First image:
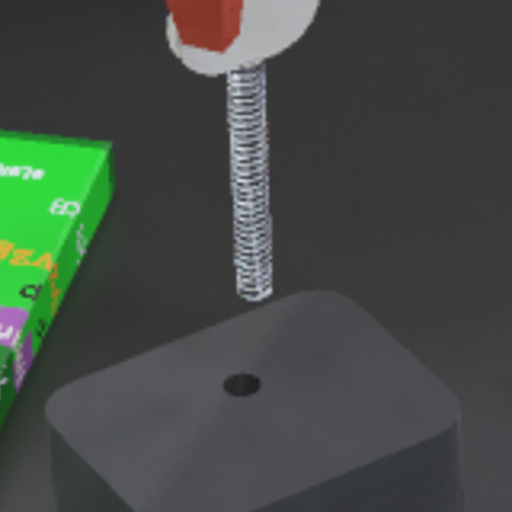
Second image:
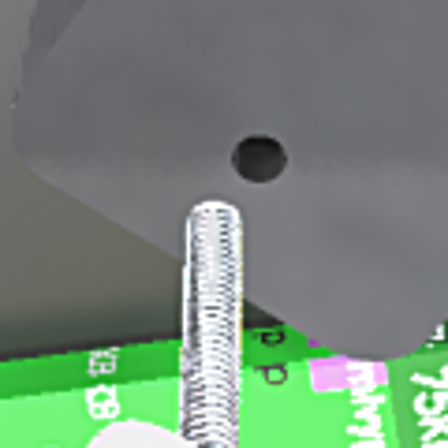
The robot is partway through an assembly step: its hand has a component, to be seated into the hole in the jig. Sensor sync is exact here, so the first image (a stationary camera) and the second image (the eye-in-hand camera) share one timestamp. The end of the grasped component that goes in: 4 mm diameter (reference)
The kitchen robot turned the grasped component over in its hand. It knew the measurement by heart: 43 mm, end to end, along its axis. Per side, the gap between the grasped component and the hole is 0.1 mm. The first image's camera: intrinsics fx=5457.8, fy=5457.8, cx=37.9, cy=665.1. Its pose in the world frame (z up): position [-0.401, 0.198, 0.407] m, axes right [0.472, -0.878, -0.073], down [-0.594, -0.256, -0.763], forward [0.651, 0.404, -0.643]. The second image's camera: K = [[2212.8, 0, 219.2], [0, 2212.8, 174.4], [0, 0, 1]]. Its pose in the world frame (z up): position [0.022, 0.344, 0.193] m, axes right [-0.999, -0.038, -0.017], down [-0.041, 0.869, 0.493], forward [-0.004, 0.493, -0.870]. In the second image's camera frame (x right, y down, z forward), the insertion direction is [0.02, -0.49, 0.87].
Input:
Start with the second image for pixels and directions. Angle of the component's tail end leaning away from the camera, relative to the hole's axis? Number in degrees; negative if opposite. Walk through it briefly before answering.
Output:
Tip at [214, 222]
20 mm back along its center line: [210, 374]
If it were straight, that would be at [209, 378]
The difference has a component of 4.3 px towards the camera
At about 12.62 px/mm, that's 4.3 / 12.62 = 0.3 mm
Its tail end leans asin(0.3 / 20) = 1° that way, so its tip points away from the camera
Final answer: -1
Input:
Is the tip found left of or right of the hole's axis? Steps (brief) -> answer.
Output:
Tip at [214, 222], hole at [259, 159]
Gap along the axis ≈ 10.7 mm
Pushed straight in, it lands at [217, 151]
Its miss has a component of 42.1 px left
Scale that way ≈ 12.89 px/mm
Offset = 42.1 / 12.89 = 3.3 mm
Final answer: Left
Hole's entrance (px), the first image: [241, 385]
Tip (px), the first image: [254, 291]
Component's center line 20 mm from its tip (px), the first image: [248, 140]
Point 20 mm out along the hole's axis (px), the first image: [232, 237]
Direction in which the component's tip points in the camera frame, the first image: [0.06, 0.76, 0.65]
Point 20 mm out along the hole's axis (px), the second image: [259, 298]
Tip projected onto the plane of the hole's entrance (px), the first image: [259, 369]
